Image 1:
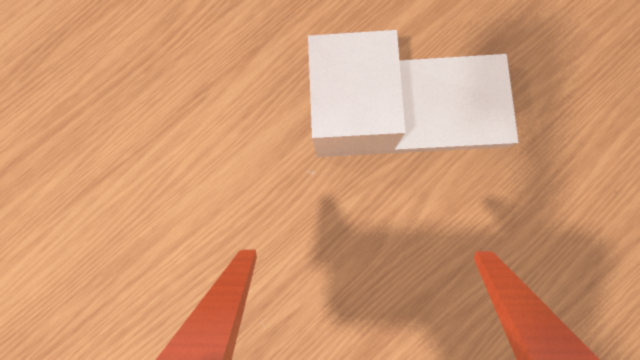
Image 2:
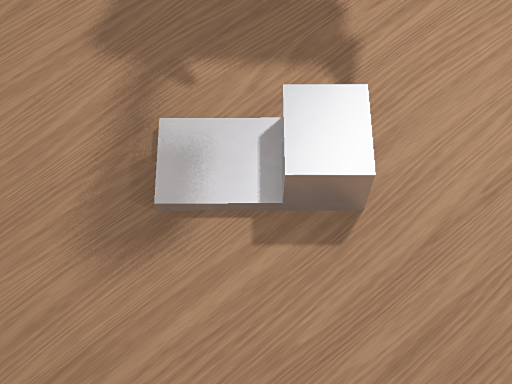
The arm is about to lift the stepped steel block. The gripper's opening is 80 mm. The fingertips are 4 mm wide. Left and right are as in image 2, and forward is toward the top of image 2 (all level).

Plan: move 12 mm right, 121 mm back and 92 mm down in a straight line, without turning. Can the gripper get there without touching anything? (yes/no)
no
